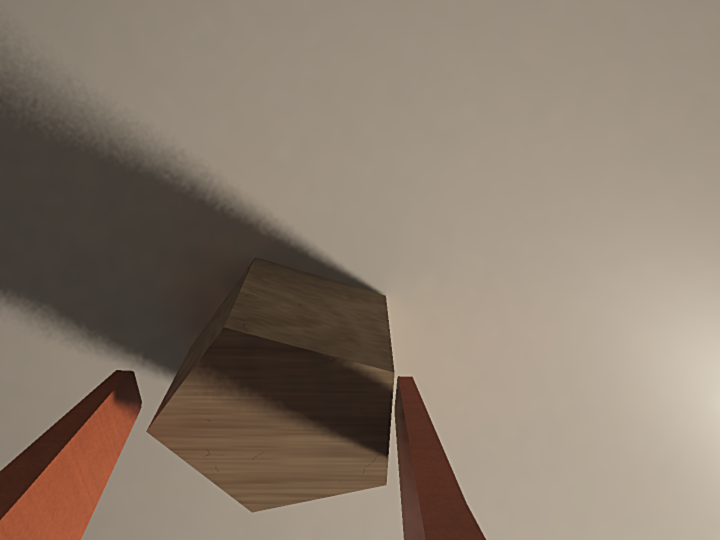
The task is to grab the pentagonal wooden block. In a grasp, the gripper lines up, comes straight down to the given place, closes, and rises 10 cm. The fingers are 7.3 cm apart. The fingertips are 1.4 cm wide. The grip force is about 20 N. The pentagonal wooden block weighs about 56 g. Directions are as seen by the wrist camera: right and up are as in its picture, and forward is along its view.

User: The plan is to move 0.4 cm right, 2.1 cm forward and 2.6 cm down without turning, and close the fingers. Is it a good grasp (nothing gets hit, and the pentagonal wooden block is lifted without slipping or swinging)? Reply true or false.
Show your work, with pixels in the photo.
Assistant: Open fingertips: [182, 447] and [403, 451]
Their height above the table: 1.2 cm
Way in: clear.
The fingers overlap it by 2.3 cm from their tips.
They meet a corner or a slope.
That's too steep for friction to hold.
Answer: false
